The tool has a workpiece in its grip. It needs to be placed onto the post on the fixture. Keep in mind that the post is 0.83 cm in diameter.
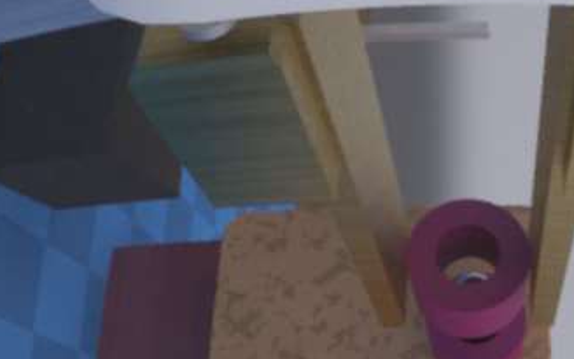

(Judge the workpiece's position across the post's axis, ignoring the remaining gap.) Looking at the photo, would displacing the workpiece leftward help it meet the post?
No
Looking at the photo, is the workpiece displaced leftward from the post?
Yes
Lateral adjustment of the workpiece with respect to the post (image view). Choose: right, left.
Right
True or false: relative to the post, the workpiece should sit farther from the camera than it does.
False
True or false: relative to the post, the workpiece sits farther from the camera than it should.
True
